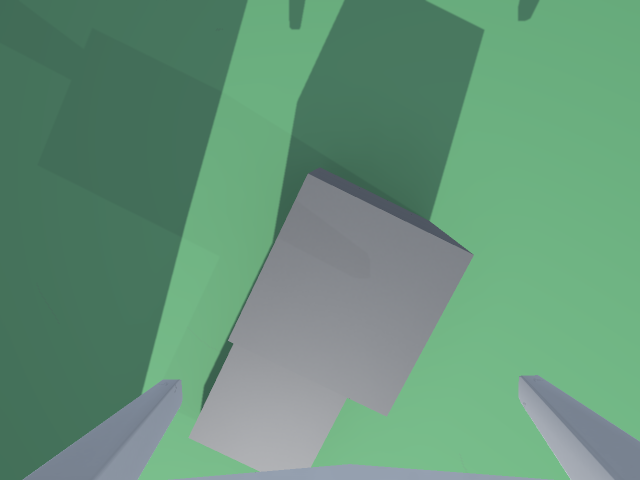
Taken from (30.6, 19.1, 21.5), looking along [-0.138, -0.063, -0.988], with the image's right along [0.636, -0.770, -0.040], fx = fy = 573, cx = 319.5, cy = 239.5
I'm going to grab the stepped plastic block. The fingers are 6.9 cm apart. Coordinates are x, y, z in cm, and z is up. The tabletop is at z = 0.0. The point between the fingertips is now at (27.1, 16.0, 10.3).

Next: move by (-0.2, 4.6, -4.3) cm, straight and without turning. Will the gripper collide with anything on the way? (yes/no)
yes
